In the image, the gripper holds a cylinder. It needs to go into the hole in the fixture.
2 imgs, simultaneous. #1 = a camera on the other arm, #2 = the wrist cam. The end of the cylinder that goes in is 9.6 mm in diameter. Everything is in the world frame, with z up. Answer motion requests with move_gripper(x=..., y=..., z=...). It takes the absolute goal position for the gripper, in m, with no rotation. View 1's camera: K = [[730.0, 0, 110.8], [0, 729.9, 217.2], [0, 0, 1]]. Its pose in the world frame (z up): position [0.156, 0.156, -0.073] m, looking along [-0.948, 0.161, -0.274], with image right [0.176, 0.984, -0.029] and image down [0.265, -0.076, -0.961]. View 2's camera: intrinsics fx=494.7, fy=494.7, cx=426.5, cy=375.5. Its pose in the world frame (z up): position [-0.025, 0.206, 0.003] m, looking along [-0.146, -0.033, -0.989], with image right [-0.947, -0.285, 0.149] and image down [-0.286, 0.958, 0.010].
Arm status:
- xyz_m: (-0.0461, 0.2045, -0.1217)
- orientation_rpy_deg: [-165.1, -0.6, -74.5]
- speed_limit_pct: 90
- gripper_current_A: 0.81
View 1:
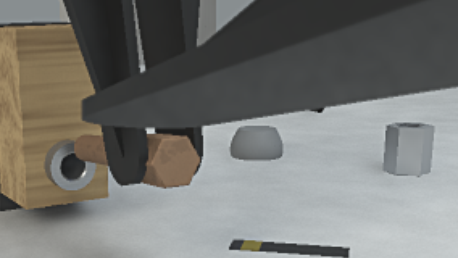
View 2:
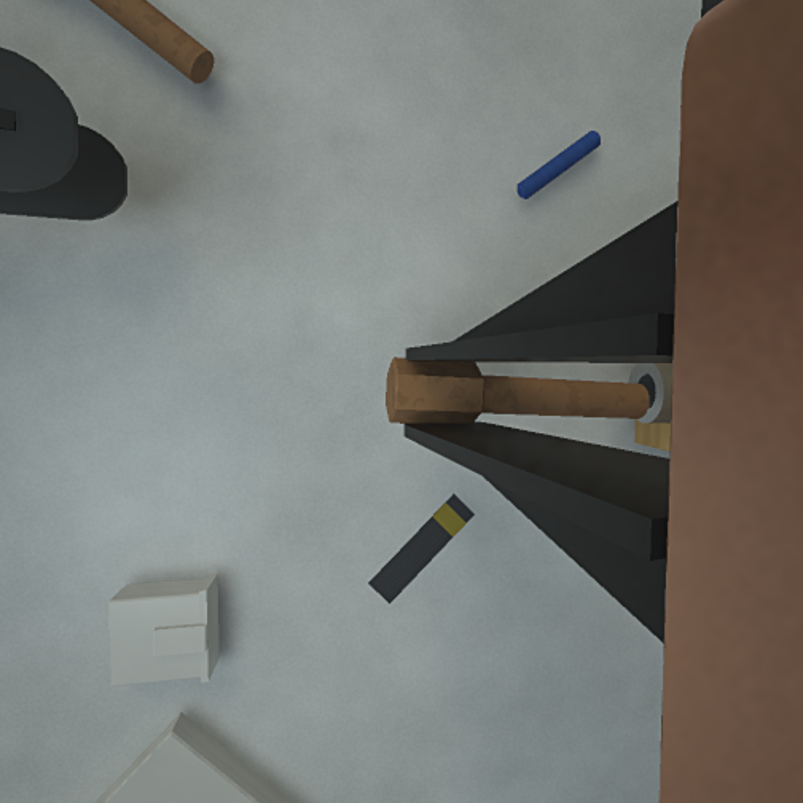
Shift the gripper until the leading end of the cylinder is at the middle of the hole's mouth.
move_gripper(x=-0.0522, y=0.2004, z=-0.1296)
